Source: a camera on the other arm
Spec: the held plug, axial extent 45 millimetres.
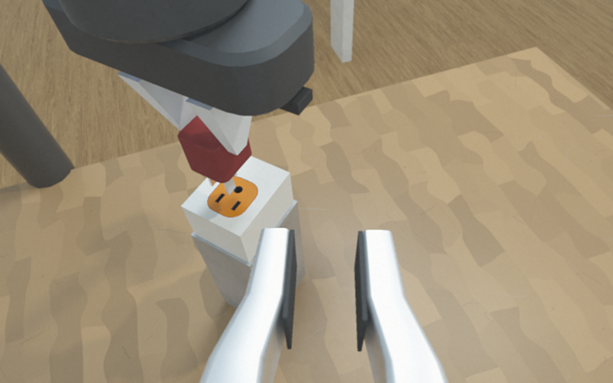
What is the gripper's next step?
It's lined up and straight, so guide it straight in.
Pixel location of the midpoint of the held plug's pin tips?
[228, 181]
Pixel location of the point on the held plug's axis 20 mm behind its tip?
[221, 159]
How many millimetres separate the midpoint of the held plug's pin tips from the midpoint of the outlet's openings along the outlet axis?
15.0 mm
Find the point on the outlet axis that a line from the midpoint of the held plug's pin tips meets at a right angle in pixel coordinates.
[228, 181]
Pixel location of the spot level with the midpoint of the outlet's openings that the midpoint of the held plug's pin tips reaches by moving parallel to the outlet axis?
[232, 195]
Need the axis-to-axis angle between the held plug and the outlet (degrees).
0.1
